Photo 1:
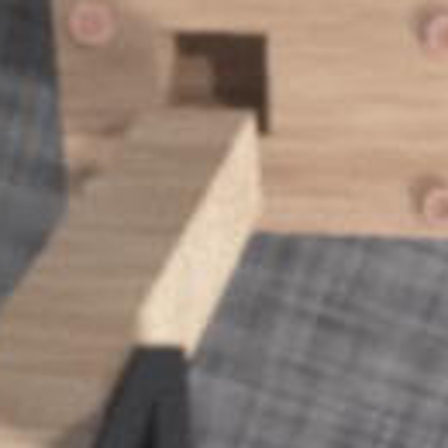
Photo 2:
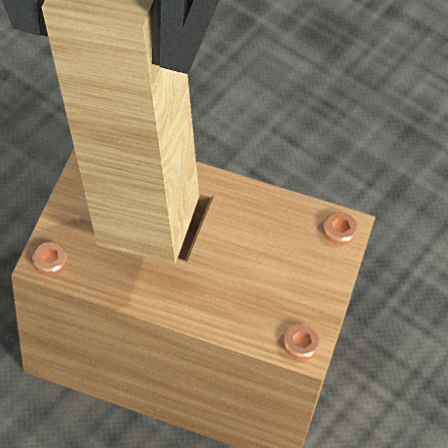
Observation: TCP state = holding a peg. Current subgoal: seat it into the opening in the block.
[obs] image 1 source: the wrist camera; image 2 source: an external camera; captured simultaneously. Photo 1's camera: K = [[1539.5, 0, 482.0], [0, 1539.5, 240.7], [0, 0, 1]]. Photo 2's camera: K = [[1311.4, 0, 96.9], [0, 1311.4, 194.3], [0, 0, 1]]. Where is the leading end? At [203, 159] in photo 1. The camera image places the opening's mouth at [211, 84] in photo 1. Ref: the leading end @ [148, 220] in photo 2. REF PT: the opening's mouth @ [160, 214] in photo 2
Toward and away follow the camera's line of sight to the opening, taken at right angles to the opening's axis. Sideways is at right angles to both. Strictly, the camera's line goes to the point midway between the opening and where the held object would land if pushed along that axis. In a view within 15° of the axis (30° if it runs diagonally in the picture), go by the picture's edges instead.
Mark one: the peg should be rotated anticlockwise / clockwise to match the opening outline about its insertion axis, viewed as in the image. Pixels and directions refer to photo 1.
clockwise
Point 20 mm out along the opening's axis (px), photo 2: [164, 154]
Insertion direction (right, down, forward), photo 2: [0.01, 0.55, 0.83]
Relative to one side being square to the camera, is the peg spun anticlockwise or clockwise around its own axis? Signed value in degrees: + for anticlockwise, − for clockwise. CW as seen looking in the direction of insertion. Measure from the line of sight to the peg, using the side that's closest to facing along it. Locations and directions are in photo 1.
+32
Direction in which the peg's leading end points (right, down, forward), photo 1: [0.09, -0.48, 0.87]
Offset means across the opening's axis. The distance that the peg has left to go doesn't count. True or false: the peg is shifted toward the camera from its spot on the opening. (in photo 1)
False
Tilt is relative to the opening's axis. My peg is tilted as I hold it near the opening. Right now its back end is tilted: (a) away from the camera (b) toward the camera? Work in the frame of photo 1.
a
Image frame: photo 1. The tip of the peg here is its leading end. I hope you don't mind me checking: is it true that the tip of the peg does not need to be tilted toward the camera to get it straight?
Yes
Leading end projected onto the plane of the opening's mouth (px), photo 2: [147, 246]
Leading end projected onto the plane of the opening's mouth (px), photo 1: [214, 134]
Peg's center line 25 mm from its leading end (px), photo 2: [135, 143]
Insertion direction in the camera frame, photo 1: [0.00, -0.43, 0.90]
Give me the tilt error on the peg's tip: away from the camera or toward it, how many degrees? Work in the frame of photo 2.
Away from the camera, 2°
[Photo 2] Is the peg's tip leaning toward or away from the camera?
It's leaning away from the camera.
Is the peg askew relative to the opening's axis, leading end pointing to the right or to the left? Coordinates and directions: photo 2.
Right
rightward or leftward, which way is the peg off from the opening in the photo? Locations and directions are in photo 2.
leftward
